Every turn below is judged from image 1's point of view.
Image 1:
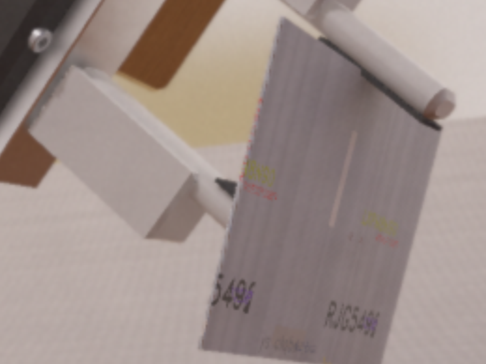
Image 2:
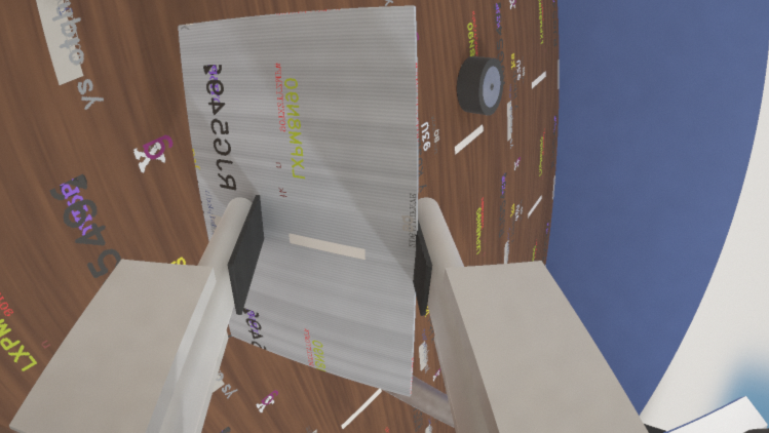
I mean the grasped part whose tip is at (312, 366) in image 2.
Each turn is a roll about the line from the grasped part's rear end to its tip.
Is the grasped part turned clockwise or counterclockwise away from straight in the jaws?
Counterclockwise
